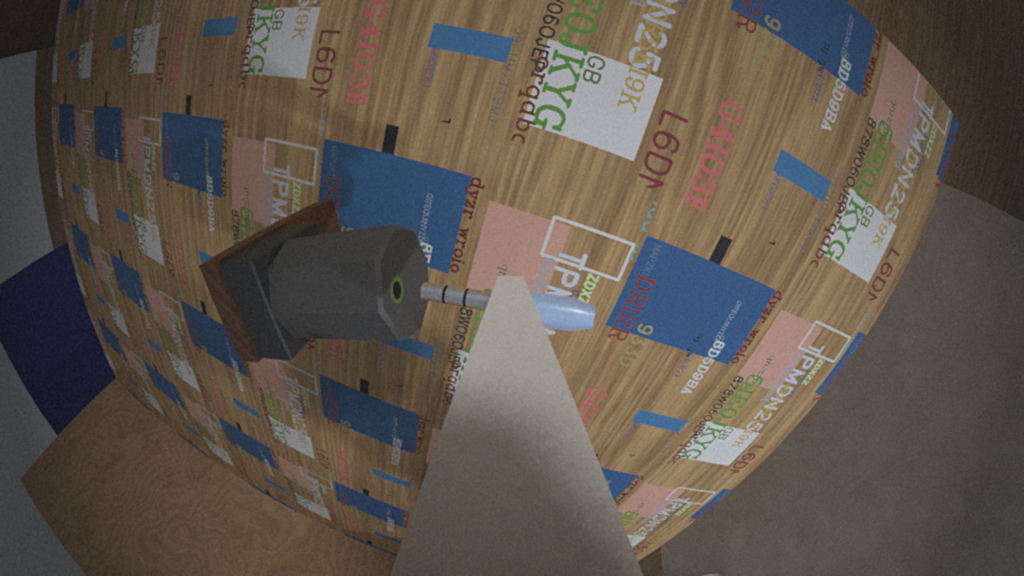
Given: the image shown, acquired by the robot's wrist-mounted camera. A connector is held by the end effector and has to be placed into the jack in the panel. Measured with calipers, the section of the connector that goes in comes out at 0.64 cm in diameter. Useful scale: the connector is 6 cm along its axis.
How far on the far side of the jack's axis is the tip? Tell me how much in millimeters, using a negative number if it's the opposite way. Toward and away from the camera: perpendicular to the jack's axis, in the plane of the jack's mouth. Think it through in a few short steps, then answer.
Tip at (421,290), jack at (397,290)
Gap along the axis ≈ 11.3 mm
Pushed straight in, it lands at (393,291)
Its miss has a component of 3.4 px towards the camera
Scale that way ≈ 1.29 px/mm
Offset = 3.4 / 1.29 = 2.6 mm
Final answer: -2.6
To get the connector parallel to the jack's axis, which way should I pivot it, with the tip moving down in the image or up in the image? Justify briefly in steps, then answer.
Tip at (421,290)
50 mm back along its center line: (564,313)
If it were straight, that would be at (565,284)
The difference has a component of 28.4 px down in the image
At about 3.1 px/mm, that's 28.4 / 3.1 = 9.2 mm
Its back end leans asin(9.2 / 50) = 11° that way, so its tip points up in the image
Final answer: down
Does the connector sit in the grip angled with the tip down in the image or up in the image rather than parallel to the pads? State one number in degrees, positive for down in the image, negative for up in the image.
-4
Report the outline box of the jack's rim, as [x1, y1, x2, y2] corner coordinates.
[392, 281, 401, 299]
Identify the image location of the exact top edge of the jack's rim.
(396,281)
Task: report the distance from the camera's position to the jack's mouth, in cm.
14.0 cm
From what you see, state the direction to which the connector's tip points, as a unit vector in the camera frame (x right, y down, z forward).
[-0.97, -0.15, 0.17]
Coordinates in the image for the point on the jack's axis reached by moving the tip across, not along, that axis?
(424,289)
